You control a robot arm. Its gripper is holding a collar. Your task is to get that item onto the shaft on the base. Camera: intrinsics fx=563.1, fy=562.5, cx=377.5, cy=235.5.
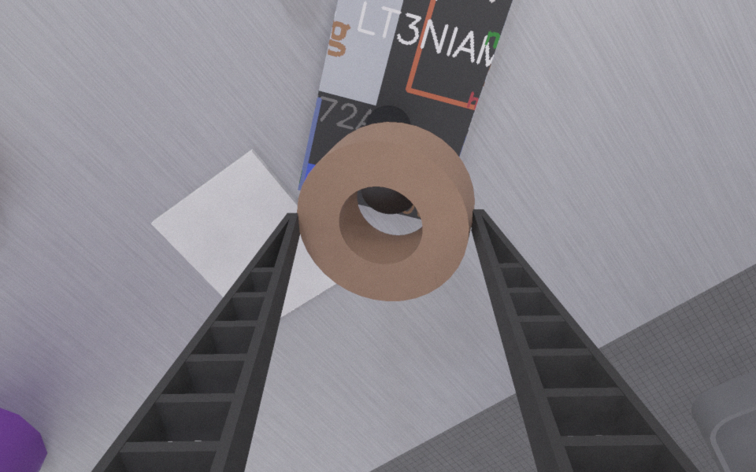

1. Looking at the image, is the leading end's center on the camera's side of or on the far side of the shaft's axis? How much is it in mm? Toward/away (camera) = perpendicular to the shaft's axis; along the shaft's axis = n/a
1 mm to the far side
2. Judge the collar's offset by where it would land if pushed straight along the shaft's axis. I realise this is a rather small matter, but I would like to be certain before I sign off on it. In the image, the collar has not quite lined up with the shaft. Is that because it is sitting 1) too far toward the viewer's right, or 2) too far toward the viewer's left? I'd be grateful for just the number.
1
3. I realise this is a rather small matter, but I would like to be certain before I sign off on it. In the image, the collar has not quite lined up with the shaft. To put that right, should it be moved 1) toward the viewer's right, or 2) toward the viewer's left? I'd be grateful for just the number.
2
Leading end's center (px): (394, 200)
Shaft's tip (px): (390, 186)
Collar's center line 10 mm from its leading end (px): (386, 214)
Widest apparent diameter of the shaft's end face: 61 px
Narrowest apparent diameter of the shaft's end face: 56 px
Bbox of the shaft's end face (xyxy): [360, 157, 421, 214]
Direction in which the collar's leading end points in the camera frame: [0.23, -0.44, 0.87]
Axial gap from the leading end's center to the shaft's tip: 7 mm
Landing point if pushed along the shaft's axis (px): (393, 190)
